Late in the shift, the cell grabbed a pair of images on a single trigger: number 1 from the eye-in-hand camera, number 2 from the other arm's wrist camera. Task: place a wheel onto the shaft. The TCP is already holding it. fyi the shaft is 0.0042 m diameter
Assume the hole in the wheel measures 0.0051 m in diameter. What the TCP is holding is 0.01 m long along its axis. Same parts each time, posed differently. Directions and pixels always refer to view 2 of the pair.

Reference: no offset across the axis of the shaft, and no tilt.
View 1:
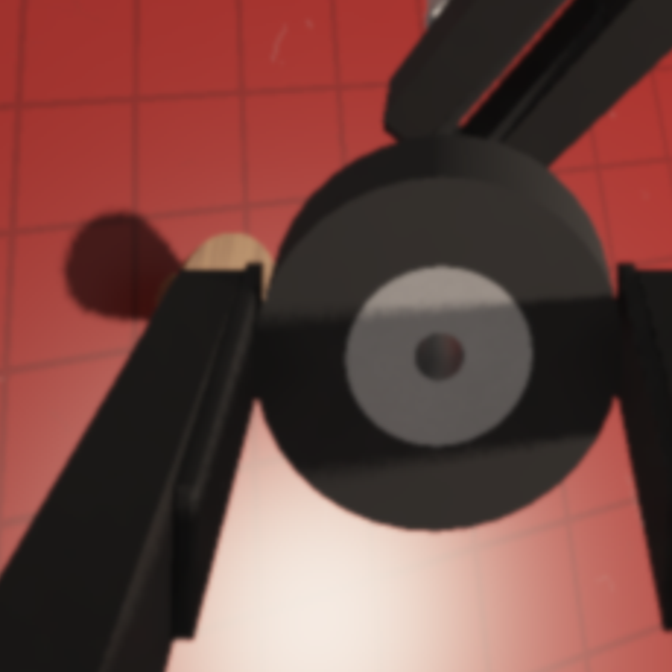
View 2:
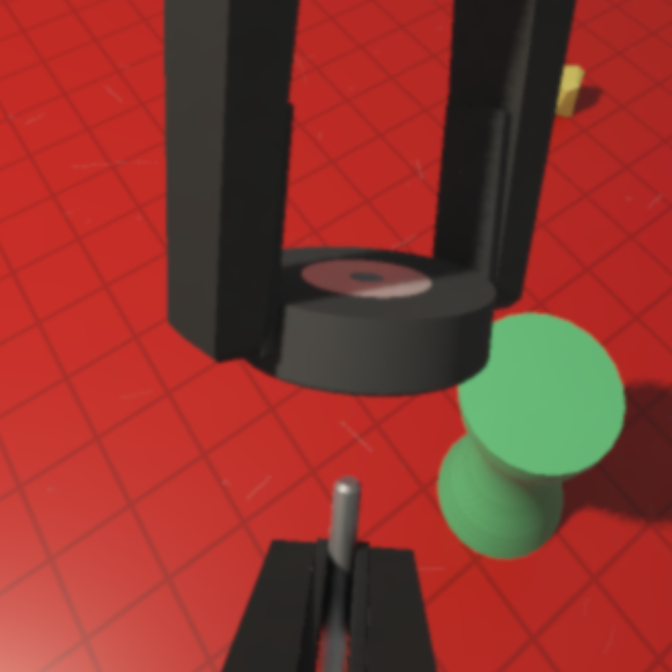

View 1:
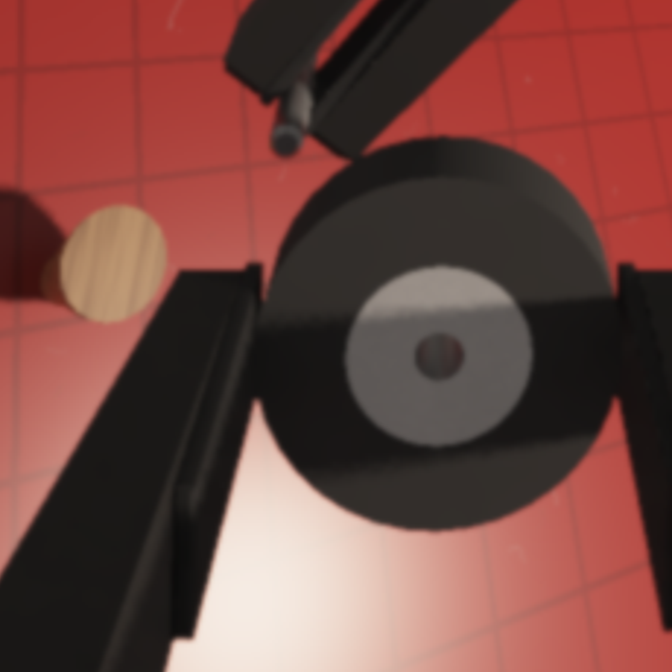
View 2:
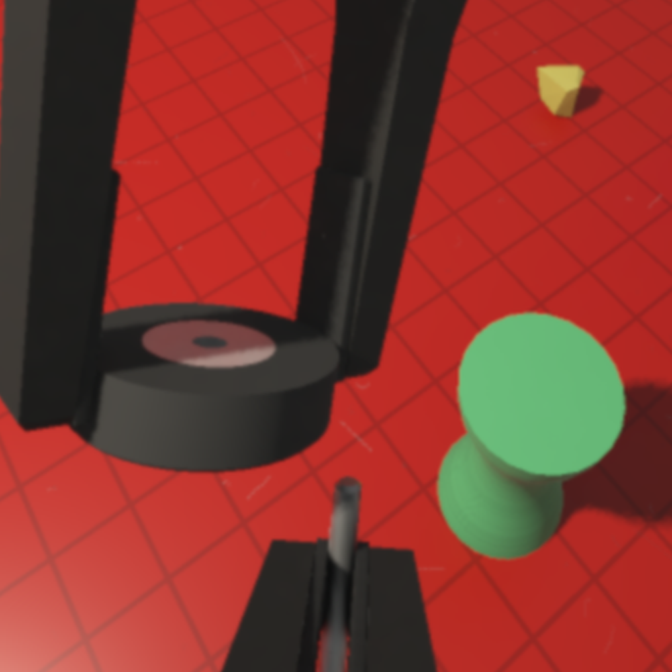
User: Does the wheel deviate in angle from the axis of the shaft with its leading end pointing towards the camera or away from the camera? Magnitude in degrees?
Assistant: towards, 1.1°
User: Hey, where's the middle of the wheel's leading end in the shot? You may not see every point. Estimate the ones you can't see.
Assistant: (200,410)
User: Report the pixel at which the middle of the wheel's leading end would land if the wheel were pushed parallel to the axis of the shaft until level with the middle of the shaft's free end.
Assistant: (195,473)
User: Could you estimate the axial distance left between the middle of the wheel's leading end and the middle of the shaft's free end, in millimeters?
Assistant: 9.4 mm

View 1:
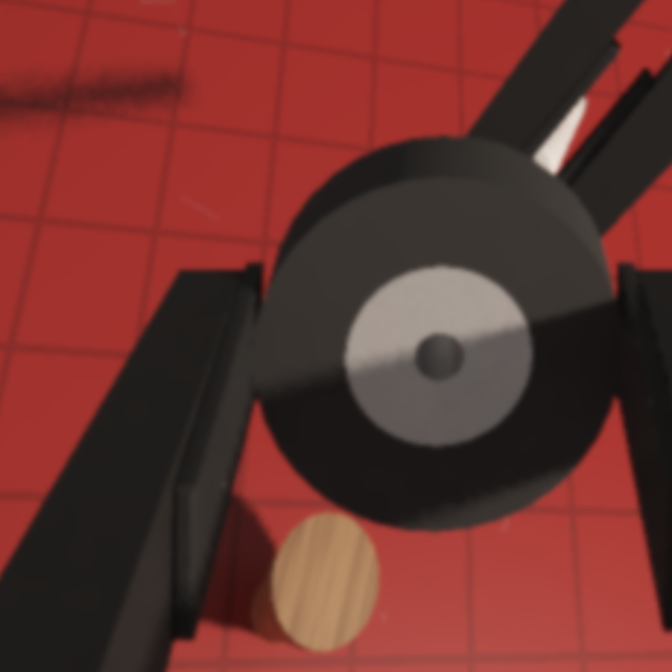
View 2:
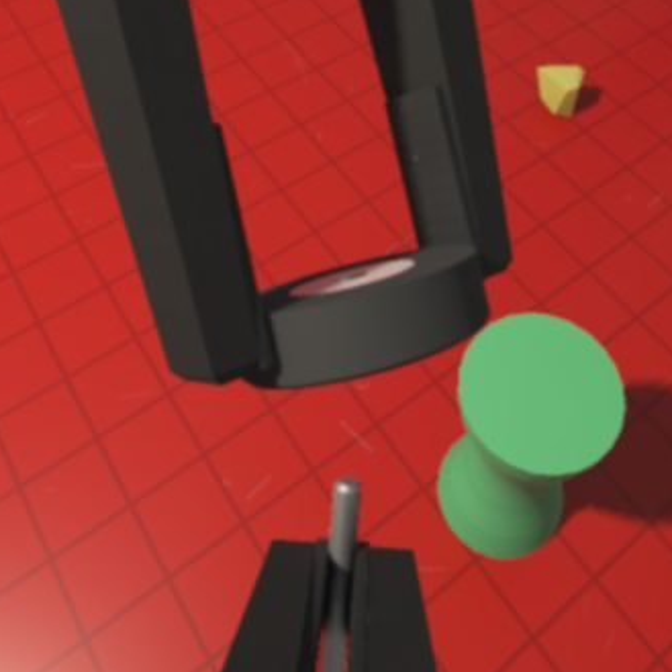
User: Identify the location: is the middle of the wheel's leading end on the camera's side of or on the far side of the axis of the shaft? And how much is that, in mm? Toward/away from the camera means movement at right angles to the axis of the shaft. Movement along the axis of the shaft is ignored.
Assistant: far side, 0.9 mm
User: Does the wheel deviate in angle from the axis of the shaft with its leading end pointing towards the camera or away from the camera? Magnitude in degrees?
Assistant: towards, 7.2°
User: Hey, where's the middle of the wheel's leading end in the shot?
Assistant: (368,345)
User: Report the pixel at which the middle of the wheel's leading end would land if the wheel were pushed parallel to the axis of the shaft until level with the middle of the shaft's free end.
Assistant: (356,478)
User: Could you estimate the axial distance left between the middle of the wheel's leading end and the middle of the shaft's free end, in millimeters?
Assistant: 20.5 mm

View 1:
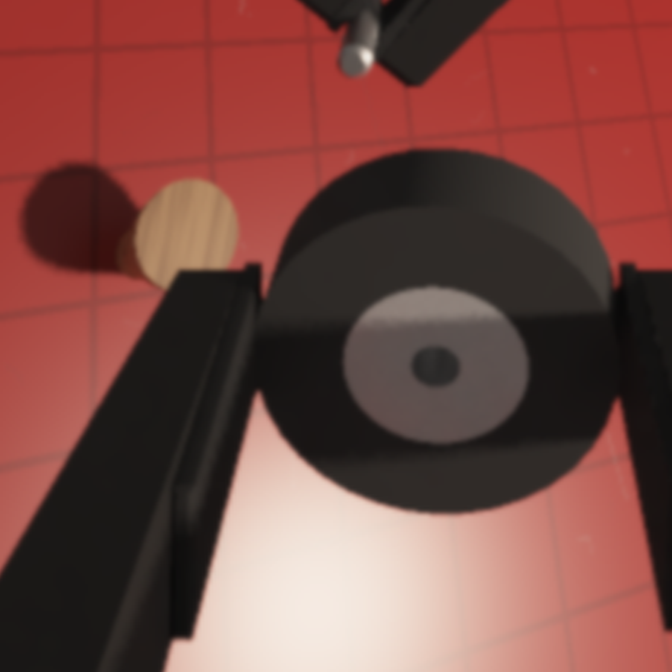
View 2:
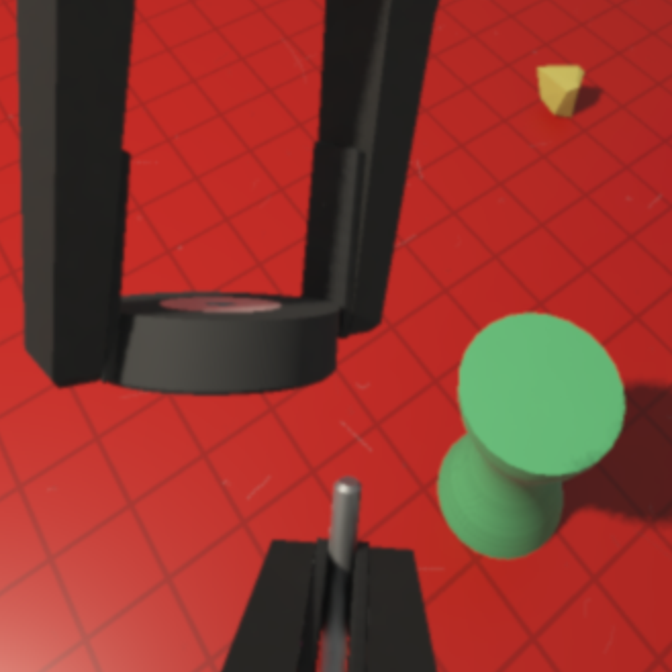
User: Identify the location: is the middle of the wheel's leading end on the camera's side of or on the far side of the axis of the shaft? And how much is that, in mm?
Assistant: far side, 11.2 mm
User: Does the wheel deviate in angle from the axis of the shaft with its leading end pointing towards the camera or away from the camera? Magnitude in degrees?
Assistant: towards, 10.8°
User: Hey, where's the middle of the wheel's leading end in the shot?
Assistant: (216,369)
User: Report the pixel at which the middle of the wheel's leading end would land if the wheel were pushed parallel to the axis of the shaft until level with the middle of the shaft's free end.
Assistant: (211,440)
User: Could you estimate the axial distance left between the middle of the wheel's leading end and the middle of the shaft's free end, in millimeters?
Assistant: 11.5 mm

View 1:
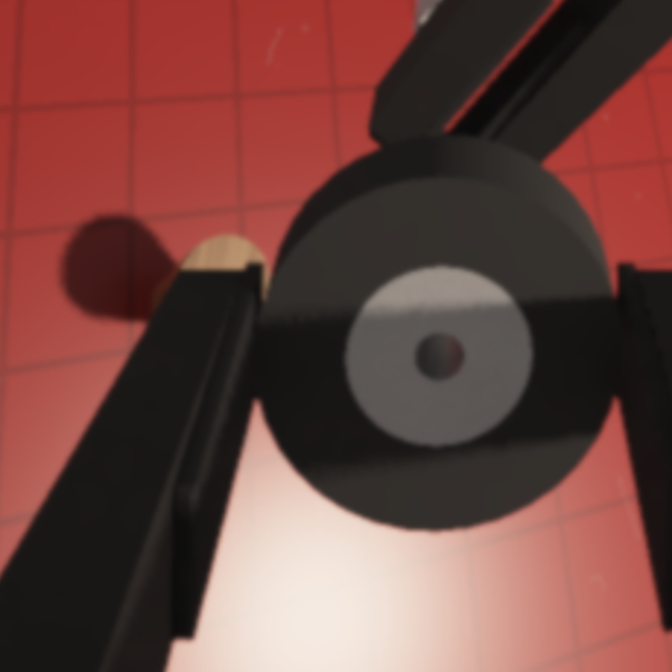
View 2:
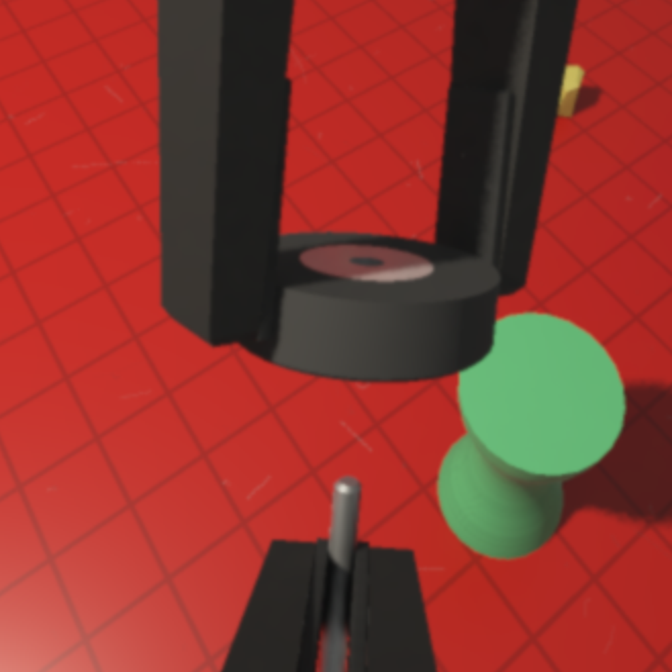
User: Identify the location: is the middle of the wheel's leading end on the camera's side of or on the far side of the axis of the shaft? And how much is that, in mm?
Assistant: camera's side, 3.3 mm
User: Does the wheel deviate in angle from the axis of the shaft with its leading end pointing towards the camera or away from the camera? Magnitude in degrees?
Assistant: 0.0°
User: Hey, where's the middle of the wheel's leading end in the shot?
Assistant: (360,331)
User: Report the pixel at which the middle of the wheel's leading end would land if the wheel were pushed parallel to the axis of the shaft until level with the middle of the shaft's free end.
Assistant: (346,492)
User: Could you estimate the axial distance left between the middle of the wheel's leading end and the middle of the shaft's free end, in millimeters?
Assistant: 23.8 mm

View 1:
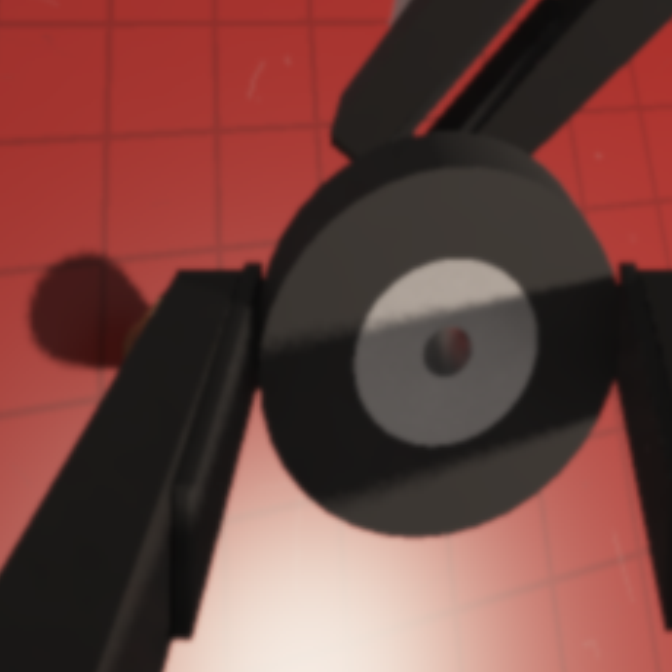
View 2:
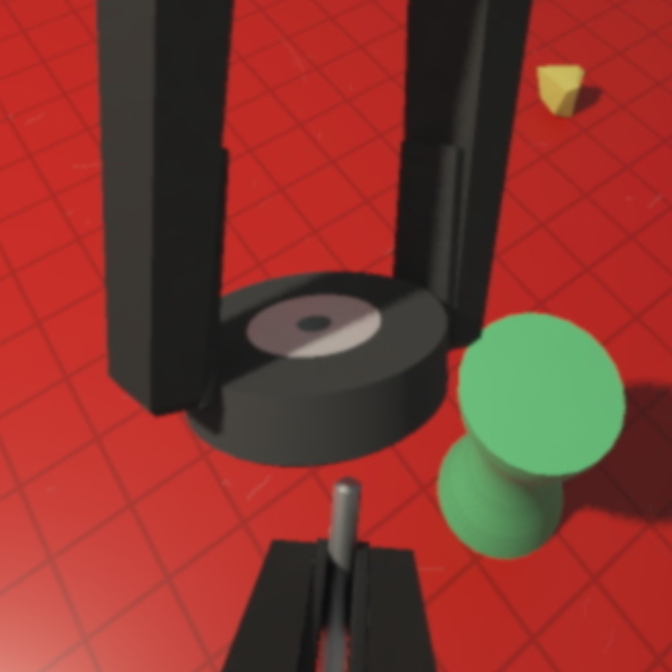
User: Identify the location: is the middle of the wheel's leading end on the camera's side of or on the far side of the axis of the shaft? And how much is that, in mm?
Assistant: camera's side, 1.7 mm
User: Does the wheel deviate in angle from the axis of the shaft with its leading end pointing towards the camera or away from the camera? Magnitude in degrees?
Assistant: away, 7.9°
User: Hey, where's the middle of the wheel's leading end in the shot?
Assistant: (318,388)
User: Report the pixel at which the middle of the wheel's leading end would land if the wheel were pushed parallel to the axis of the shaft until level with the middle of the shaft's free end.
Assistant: (310,484)
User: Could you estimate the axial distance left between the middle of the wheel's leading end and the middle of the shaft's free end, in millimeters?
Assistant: 14.4 mm
